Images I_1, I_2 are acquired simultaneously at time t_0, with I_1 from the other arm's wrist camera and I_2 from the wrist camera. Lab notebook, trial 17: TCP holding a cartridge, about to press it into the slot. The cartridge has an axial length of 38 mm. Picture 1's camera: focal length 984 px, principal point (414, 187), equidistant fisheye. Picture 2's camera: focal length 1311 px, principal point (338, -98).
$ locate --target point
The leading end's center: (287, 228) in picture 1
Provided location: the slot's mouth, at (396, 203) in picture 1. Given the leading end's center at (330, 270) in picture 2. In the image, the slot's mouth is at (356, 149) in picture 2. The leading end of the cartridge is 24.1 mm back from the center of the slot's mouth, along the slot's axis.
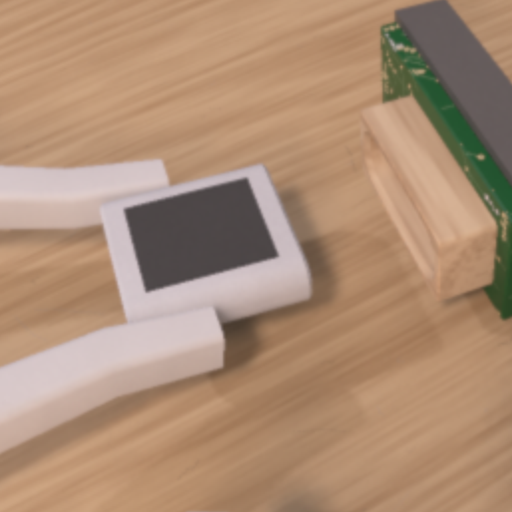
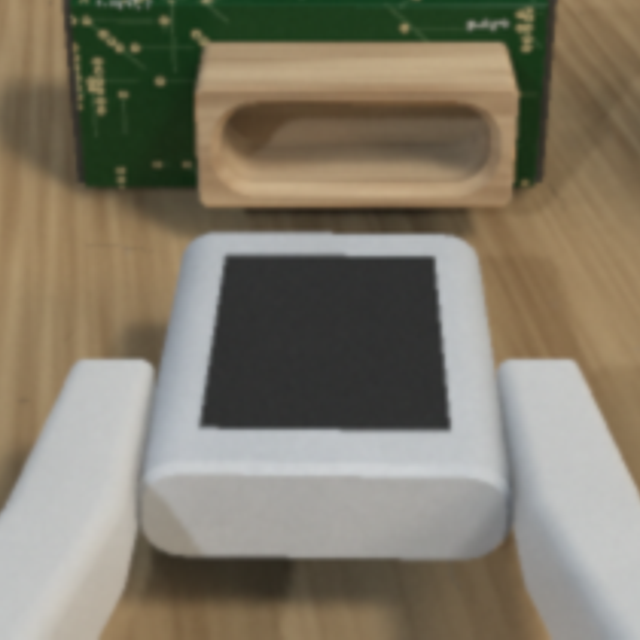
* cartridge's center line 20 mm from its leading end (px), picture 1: (197, 251)
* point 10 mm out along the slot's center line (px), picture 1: (353, 216)
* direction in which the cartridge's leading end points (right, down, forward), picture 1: [0.92, -0.24, 0.29]
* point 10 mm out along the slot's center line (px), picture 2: (357, 192)
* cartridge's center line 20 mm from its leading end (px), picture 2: (327, 384)
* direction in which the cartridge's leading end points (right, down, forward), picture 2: [0.01, -0.35, 0.94]
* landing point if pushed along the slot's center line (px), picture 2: (330, 157)
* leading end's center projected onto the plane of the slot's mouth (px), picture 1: (390, 196)

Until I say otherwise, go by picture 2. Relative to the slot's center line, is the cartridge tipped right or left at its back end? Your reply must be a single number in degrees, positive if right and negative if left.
-1.0

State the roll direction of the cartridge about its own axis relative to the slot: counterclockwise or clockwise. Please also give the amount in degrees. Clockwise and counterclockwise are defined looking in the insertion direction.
0.0°

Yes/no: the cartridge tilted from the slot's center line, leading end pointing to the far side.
yes
